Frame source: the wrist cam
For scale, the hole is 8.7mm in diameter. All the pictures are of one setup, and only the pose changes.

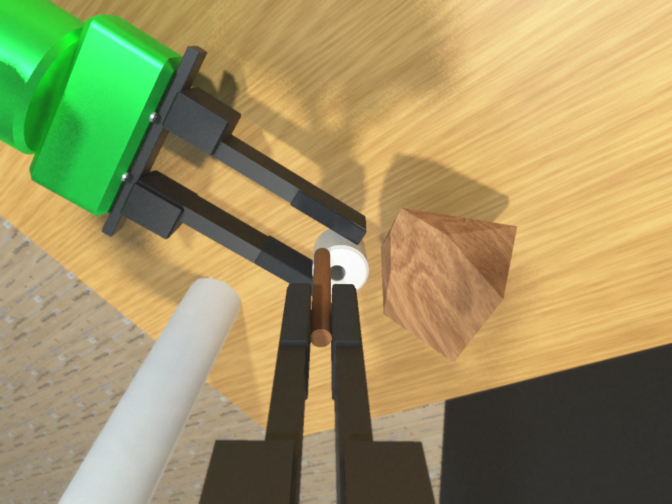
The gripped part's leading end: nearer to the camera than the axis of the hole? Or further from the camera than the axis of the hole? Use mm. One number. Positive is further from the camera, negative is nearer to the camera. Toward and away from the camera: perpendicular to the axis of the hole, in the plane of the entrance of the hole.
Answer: -10

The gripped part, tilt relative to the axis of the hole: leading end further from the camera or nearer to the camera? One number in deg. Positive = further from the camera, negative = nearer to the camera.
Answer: 0.0

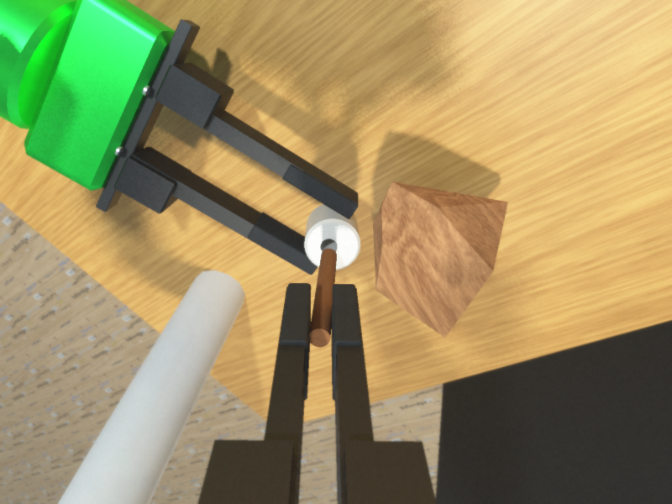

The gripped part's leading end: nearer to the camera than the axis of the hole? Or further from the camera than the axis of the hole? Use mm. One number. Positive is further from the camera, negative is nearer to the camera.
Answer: 1

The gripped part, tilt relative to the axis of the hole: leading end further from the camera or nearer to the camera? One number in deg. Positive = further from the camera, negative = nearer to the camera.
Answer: 0.2

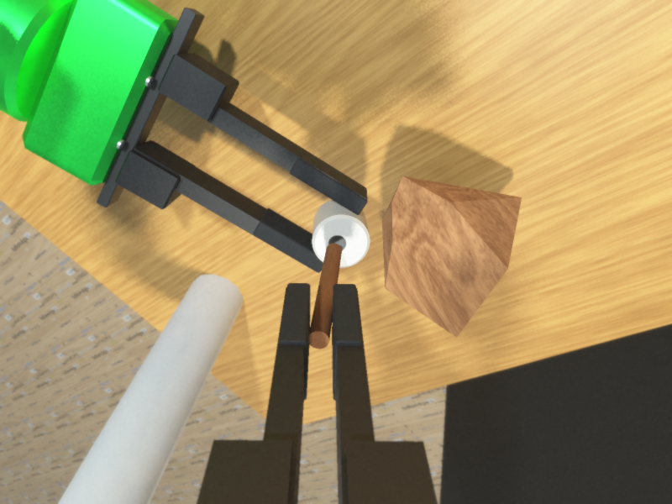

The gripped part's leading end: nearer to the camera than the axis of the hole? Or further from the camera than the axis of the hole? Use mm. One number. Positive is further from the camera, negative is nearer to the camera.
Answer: 3

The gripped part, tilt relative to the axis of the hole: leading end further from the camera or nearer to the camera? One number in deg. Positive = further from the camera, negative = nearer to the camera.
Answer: -2.8

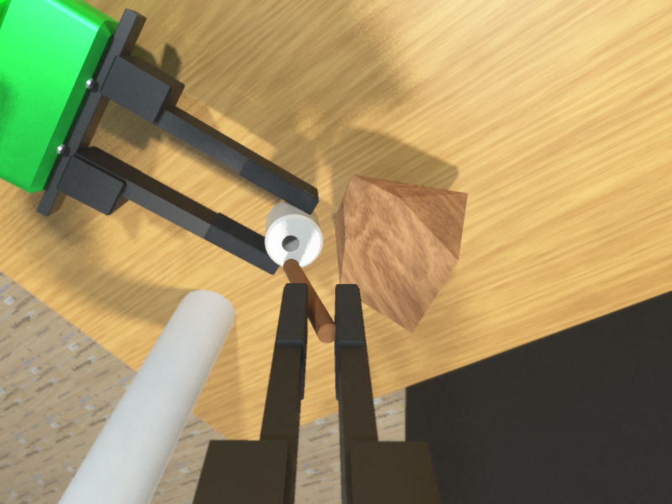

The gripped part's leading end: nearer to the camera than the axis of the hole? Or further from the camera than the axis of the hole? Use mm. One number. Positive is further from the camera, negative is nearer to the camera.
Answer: 11

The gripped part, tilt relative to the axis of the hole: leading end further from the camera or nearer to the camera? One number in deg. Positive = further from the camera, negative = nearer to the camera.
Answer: 2.8

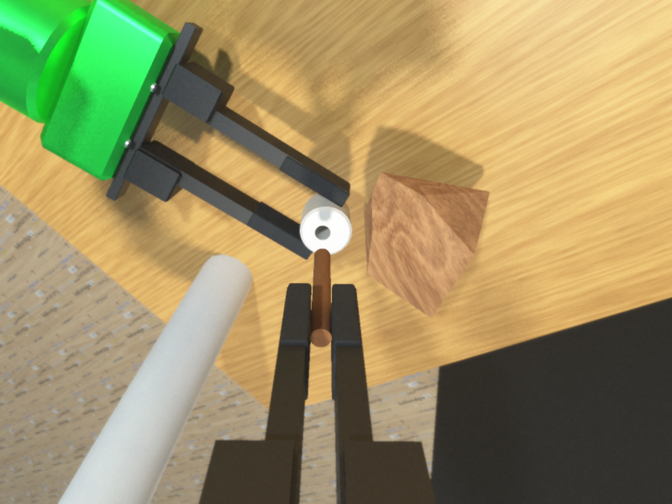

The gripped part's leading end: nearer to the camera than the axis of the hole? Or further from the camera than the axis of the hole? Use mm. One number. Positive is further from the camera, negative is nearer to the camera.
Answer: 0

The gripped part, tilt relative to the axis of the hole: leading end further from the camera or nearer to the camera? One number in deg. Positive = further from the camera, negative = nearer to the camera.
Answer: 0.0

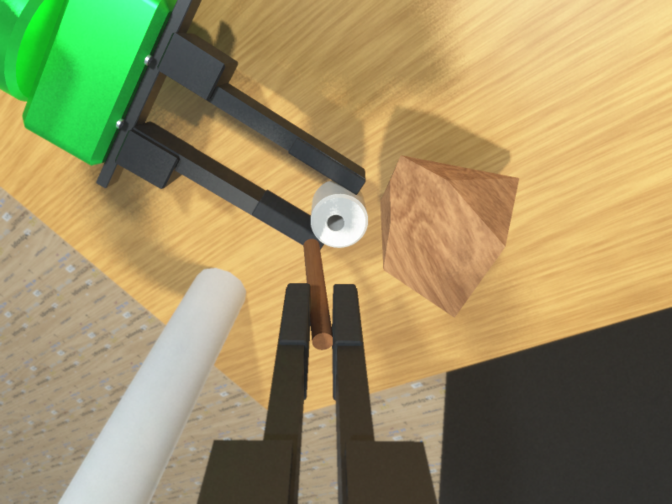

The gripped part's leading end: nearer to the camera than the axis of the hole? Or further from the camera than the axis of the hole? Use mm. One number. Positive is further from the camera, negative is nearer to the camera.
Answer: 10

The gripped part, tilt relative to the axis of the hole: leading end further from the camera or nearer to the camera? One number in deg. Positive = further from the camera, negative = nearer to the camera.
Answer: -5.4

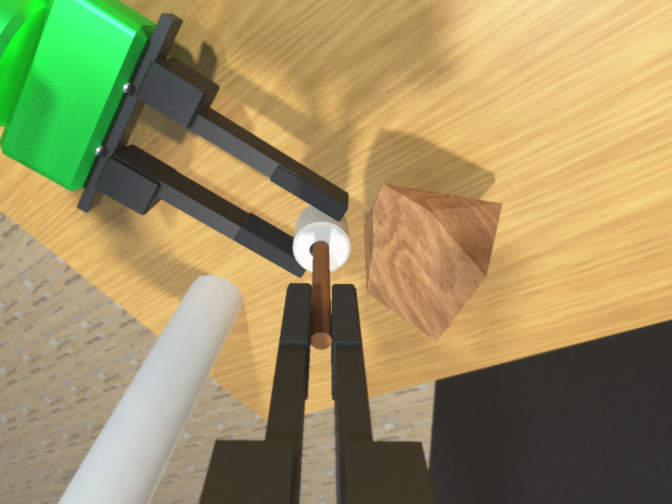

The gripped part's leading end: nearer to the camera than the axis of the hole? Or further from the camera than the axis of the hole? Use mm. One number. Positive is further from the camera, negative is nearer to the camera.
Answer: -2

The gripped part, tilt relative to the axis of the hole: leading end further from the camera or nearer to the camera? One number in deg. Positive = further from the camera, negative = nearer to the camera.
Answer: -2.6

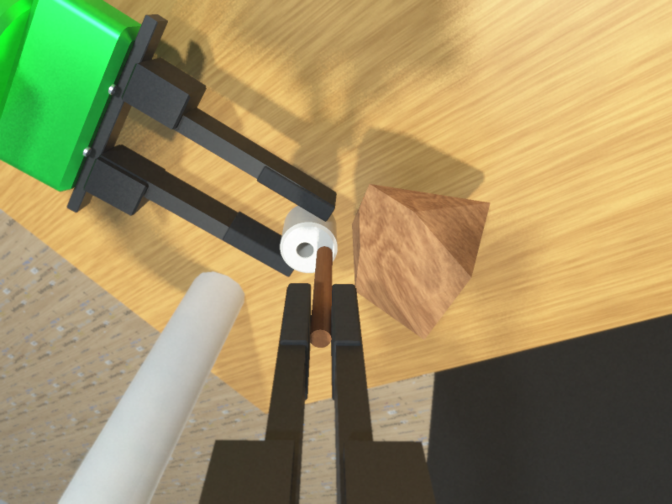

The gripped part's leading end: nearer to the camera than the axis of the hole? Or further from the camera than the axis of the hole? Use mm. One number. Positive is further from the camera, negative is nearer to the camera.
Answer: 0

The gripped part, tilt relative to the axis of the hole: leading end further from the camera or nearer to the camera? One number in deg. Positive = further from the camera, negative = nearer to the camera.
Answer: 2.3
